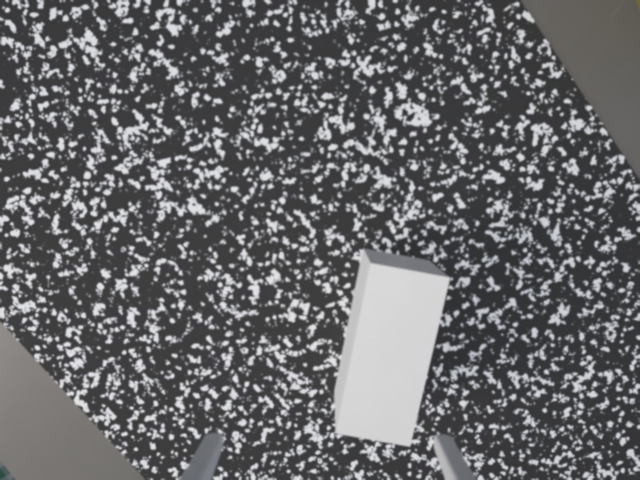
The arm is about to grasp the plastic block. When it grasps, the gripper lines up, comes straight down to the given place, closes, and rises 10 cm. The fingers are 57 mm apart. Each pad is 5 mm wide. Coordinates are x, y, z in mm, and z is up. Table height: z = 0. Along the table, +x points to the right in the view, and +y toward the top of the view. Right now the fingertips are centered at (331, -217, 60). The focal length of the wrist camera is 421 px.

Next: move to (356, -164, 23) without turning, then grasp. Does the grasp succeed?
No.
